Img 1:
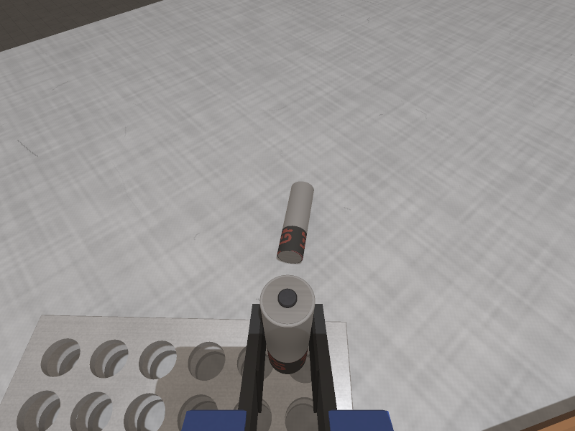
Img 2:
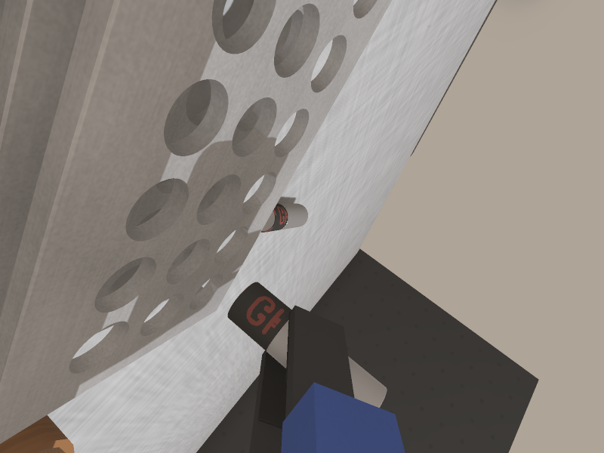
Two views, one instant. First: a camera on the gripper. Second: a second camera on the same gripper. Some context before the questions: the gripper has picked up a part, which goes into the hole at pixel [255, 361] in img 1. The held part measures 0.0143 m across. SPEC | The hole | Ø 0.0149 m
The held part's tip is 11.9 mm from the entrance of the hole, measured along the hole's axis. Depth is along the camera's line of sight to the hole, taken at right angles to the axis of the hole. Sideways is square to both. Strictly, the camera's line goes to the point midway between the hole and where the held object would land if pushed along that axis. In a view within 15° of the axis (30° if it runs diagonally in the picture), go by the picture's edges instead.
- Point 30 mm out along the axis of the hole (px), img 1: (248, 337)
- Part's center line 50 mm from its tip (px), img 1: (287, 299)
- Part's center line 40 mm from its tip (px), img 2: (344, 385)
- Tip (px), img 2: (242, 299)
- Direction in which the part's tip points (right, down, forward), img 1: [0.00, 0.60, 0.80]
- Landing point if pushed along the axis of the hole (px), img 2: (215, 276)
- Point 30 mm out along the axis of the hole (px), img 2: (307, 306)
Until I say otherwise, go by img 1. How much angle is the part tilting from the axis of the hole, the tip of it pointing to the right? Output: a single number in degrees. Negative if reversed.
0
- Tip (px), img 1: (287, 353)
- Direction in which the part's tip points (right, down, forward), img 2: [-0.78, -0.58, 0.23]
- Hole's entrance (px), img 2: (231, 245)
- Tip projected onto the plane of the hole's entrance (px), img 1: (287, 362)
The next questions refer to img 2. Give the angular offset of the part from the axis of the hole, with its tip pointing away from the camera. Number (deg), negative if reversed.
0
